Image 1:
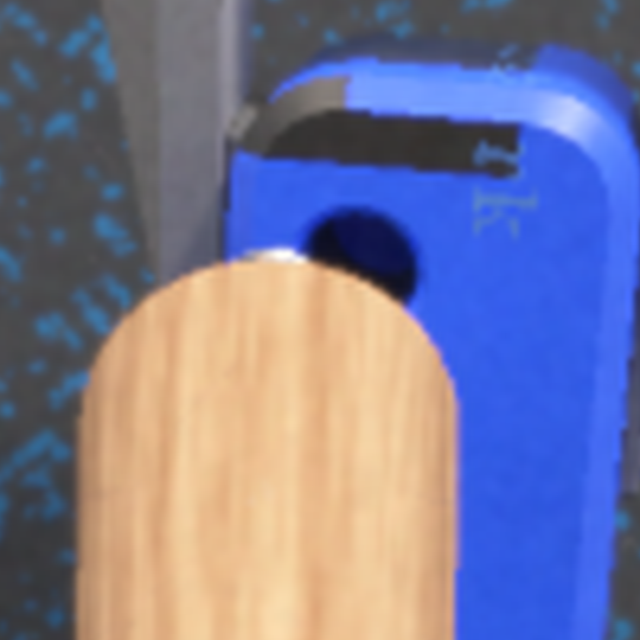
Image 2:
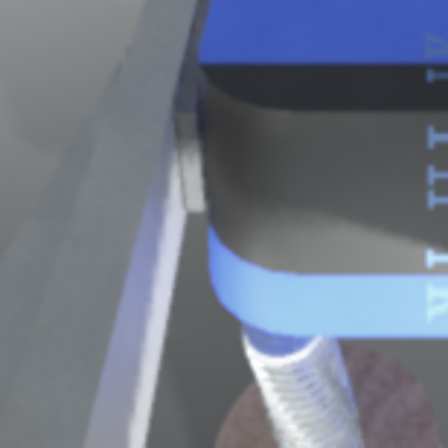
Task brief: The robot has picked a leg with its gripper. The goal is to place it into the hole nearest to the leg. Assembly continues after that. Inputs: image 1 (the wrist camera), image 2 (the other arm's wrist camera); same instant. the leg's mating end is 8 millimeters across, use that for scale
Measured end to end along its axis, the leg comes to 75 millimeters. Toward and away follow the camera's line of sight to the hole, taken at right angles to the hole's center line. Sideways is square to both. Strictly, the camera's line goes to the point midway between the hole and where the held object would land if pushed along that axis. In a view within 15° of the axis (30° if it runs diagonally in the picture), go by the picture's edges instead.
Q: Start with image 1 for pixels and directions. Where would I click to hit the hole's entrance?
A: (355, 275)

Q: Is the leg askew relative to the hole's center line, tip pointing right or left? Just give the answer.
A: left

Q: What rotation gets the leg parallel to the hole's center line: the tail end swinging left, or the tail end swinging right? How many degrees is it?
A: left, 12 degrees

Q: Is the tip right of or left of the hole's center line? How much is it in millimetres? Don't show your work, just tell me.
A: left, 3.9 mm

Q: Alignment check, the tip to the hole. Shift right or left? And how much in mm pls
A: right, 3.9 mm

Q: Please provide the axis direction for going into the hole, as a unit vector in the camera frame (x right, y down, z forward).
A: [0.17, -0.27, 0.95]

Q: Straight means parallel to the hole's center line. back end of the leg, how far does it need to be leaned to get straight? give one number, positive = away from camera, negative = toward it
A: -4°

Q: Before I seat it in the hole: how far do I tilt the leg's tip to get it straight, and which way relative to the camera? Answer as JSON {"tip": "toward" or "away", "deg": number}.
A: {"tip": "away", "deg": 4}

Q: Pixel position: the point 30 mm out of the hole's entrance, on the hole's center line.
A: (287, 395)

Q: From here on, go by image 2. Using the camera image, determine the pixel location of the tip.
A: (284, 319)

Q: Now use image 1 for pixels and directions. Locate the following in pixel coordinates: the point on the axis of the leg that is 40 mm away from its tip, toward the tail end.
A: (266, 613)

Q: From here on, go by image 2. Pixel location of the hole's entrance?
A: (330, 230)

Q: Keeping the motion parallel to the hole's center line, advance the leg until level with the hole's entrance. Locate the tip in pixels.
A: (281, 231)

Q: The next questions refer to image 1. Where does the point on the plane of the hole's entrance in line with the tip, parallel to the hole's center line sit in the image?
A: (294, 267)

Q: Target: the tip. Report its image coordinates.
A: (272, 301)

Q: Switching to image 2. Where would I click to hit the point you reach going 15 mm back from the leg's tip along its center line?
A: (316, 422)
